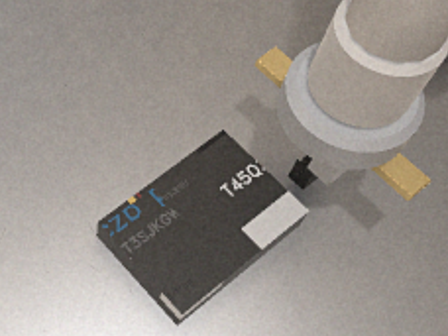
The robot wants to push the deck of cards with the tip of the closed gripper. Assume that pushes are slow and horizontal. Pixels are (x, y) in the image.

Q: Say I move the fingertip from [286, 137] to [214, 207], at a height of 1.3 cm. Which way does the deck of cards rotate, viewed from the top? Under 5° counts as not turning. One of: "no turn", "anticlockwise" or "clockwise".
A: no turn
